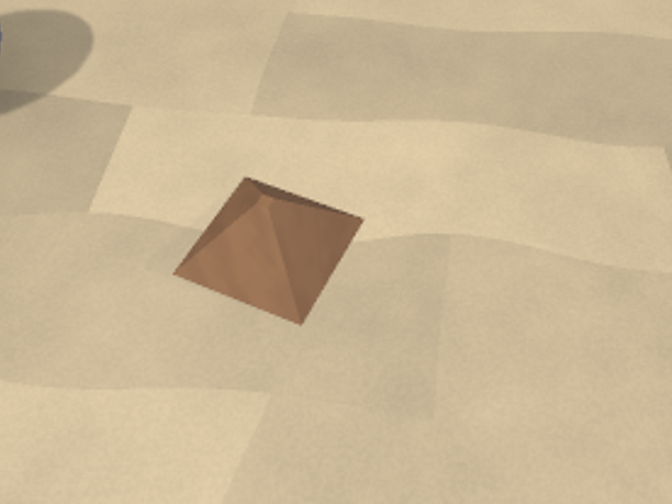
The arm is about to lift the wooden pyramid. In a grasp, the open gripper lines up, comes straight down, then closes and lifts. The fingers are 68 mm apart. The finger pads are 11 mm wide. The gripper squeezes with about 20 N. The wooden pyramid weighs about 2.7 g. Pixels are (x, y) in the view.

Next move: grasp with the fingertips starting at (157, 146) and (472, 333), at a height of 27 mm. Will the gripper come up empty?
Yes
